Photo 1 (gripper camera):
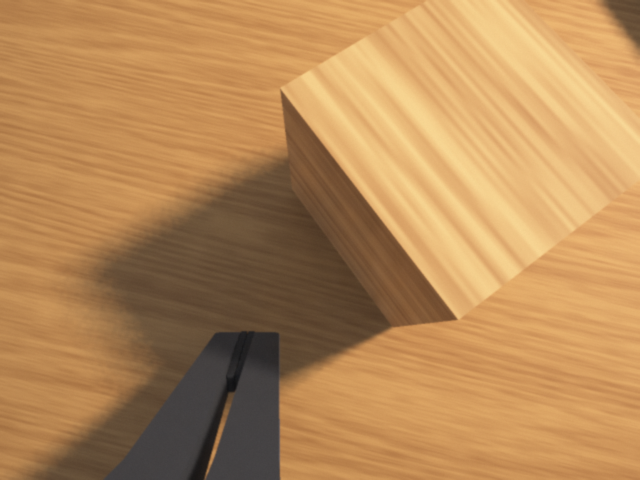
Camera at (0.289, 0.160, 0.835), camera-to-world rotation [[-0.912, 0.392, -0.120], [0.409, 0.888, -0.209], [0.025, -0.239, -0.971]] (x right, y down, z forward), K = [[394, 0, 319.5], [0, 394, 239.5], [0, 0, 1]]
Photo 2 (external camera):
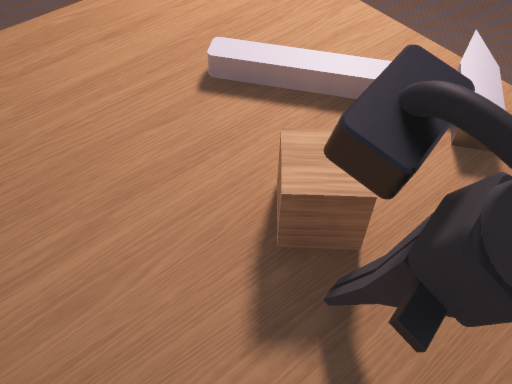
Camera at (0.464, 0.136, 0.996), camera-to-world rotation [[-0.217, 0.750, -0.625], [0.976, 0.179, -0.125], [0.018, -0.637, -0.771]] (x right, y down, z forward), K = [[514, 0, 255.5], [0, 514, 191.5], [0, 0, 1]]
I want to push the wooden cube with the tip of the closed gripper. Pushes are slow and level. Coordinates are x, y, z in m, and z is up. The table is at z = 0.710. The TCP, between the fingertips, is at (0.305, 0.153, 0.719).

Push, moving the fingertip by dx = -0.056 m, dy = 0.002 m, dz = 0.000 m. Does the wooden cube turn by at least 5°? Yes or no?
Yes

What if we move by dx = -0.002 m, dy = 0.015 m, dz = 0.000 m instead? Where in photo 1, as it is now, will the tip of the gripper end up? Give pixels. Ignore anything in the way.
(274, 385)

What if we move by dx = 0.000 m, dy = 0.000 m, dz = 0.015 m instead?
(239, 338)

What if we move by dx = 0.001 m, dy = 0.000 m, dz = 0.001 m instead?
(244, 339)
